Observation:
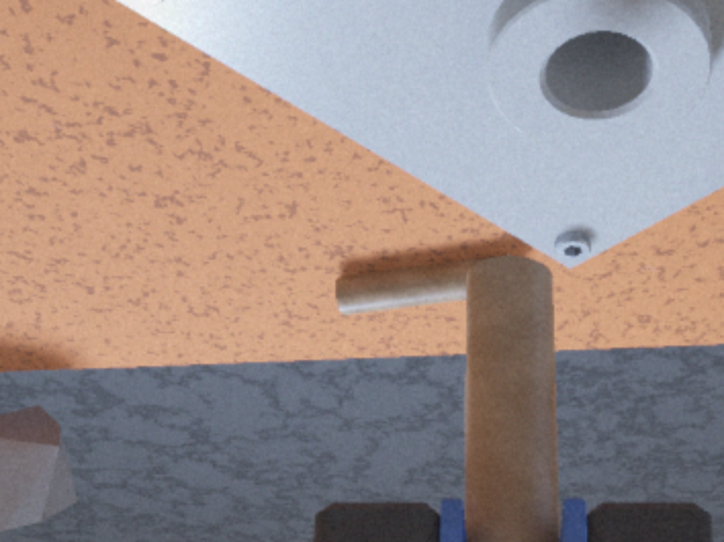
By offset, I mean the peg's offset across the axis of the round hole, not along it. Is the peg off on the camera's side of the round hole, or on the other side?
the other side

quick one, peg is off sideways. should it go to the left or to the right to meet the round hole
to the right

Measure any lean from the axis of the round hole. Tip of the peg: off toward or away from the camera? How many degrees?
Toward, 2.9°

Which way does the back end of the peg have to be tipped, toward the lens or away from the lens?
Toward the lens

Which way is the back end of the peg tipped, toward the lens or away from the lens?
Away from the lens
